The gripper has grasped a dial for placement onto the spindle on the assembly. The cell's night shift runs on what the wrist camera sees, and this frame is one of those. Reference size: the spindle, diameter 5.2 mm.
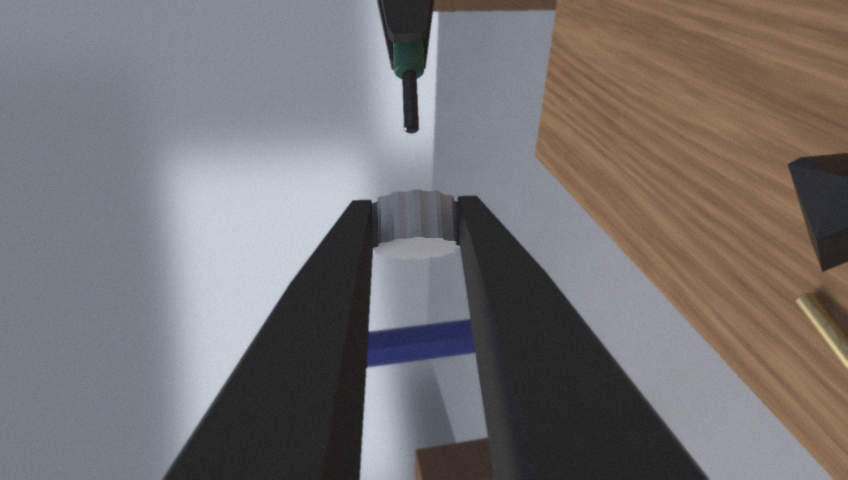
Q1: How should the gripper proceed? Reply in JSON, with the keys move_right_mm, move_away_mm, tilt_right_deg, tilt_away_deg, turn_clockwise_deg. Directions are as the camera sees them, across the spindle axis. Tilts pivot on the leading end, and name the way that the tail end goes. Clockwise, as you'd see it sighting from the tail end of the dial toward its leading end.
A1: {"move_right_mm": 0.0, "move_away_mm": -0.1, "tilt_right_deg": 0, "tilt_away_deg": 0, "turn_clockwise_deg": 0}

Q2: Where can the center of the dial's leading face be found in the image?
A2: (414, 204)

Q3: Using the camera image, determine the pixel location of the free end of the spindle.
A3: (411, 131)

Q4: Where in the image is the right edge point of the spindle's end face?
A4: (417, 130)

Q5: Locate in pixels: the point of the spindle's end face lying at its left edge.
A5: (405, 131)

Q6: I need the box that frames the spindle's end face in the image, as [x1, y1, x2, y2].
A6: [405, 128, 417, 133]

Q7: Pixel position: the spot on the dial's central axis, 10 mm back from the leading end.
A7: (415, 235)

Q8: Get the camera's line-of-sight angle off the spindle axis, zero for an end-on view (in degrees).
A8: 63

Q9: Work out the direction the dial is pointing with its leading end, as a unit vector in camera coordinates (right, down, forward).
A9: [-0.04, -0.96, 0.27]

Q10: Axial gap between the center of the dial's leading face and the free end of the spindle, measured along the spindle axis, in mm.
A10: 25.8 mm

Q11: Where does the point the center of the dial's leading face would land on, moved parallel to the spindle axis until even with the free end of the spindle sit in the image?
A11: (411, 131)
